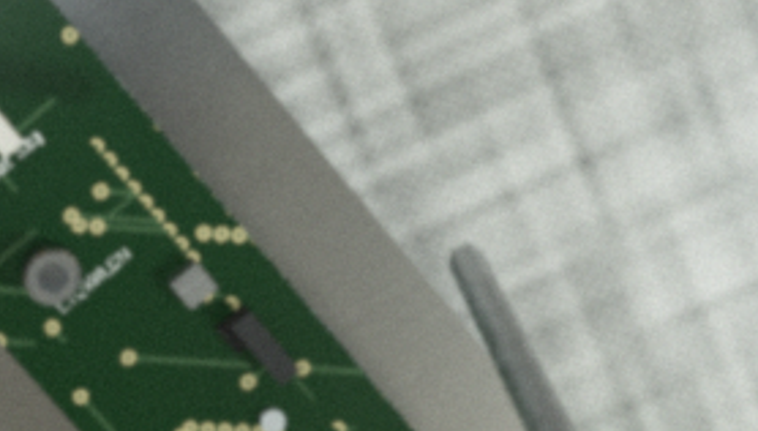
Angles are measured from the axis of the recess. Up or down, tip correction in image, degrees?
Down 6°
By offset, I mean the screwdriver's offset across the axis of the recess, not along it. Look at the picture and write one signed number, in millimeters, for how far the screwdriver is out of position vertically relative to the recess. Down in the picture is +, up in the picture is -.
-12 mm
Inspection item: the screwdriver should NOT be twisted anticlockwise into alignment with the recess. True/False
False
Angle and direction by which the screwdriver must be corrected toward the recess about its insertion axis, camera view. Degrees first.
15° counterclockwise
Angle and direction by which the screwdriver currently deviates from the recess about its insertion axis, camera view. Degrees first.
15° clockwise
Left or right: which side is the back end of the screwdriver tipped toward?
Left
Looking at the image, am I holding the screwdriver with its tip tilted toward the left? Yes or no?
No
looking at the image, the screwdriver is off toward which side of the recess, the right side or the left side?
the right side
